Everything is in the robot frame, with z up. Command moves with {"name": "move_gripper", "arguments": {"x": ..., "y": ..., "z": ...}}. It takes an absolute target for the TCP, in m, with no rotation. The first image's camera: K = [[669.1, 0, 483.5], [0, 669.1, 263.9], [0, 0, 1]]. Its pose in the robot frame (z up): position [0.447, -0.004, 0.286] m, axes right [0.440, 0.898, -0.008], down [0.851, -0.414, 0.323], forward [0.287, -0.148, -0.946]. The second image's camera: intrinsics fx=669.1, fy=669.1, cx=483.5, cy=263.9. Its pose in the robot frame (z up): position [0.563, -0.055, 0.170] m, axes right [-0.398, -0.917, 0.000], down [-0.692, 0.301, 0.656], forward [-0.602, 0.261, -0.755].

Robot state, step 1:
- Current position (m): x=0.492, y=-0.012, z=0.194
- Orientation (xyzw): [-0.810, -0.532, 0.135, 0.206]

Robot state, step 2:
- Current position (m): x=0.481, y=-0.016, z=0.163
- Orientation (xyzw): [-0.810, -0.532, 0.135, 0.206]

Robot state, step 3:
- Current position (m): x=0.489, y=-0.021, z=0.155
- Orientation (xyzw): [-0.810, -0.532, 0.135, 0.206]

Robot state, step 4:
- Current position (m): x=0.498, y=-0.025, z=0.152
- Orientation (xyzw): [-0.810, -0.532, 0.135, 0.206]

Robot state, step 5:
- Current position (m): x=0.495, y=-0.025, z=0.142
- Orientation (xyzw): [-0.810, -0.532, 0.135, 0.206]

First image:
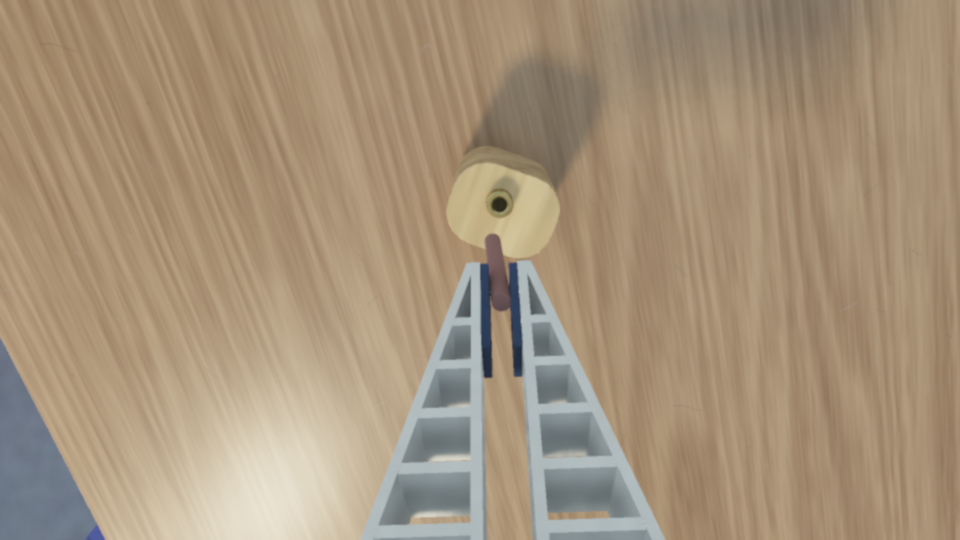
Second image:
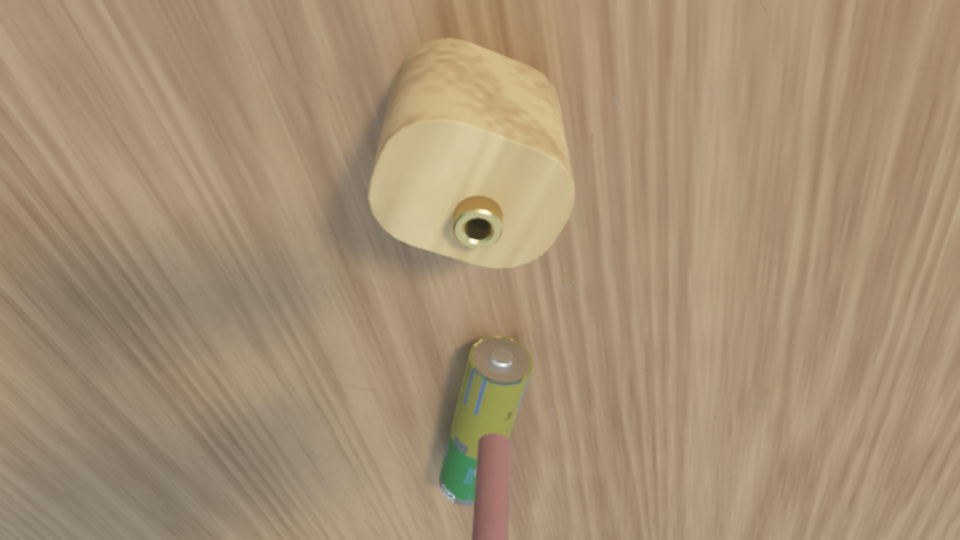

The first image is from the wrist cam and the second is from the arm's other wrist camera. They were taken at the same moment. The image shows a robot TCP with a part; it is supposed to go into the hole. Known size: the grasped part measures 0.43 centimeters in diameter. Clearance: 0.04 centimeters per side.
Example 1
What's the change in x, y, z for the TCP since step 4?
x=-0.003, y=0.000, z=-0.010
